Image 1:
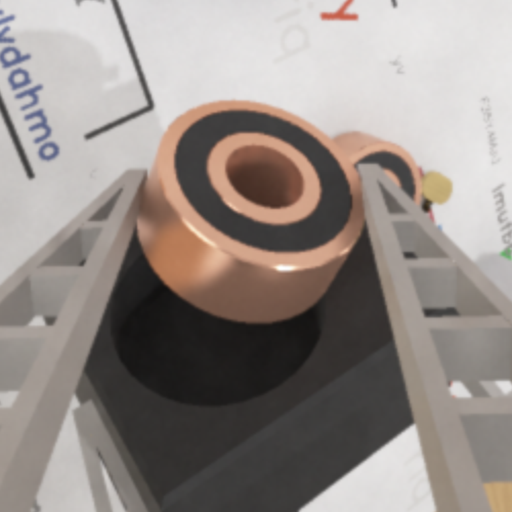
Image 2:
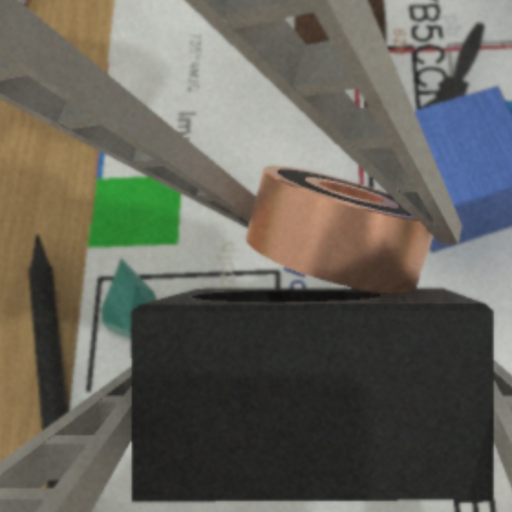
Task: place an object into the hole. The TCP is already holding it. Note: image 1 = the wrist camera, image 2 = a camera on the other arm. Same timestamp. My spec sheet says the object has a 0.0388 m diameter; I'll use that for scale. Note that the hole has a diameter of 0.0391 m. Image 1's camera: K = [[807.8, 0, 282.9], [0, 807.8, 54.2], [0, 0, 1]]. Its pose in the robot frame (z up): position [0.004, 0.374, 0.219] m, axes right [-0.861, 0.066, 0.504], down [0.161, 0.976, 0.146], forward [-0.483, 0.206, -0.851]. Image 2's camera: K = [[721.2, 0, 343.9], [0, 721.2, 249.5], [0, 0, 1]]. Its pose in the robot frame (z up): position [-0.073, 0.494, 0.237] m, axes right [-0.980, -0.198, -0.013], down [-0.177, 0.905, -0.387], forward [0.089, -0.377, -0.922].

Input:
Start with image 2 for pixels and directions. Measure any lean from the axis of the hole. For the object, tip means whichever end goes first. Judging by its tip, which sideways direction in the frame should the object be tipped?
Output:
Right
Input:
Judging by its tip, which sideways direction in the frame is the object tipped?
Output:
Left
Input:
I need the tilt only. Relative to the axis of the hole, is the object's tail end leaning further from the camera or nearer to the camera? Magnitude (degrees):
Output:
Nearer, 13.0°
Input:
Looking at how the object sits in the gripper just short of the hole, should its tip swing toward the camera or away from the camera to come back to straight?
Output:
Its tip should swing 13.0° toward the camera.
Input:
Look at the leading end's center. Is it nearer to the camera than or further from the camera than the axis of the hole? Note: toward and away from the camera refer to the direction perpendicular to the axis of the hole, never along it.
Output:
Further
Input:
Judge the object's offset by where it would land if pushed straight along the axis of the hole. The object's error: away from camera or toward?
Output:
Away from the camera.
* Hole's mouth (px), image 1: [218, 304]
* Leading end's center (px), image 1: [239, 230]
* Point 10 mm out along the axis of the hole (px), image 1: [214, 269]
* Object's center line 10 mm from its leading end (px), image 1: [255, 195]
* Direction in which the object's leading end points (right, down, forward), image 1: [-0.33, 0.75, 0.58]
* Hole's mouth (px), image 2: [287, 295]
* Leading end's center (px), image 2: [332, 259]
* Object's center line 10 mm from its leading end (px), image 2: [344, 216]
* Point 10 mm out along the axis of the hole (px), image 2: [287, 247]
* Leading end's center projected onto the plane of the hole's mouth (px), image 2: [332, 293]
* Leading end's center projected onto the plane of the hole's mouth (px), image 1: [241, 255]
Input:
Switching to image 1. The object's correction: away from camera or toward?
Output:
Toward the camera.
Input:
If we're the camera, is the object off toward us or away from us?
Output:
away from us
